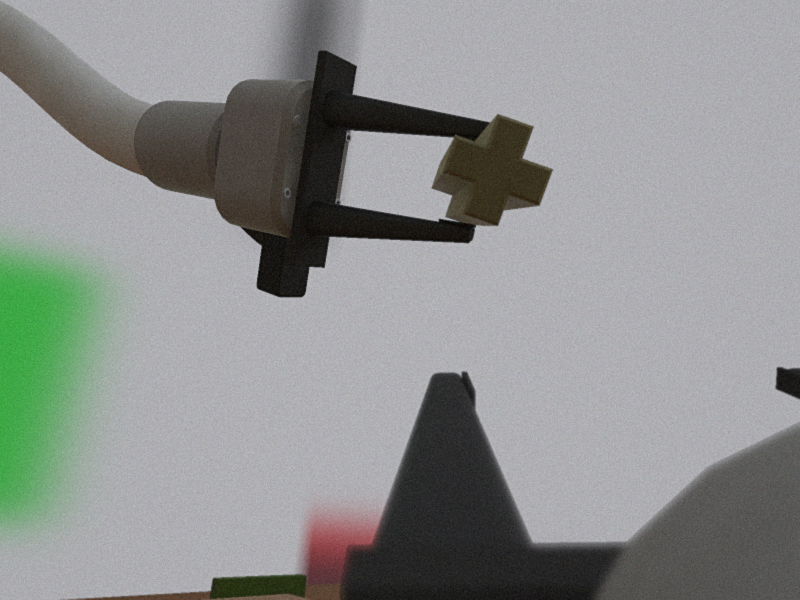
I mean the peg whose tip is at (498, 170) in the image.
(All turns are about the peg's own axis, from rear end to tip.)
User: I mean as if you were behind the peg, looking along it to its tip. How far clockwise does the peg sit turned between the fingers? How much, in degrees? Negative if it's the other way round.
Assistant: -9
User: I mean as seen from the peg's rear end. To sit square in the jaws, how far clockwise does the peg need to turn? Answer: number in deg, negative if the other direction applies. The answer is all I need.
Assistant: 9
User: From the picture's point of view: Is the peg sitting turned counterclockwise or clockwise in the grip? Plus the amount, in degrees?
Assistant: 9 deg clockwise
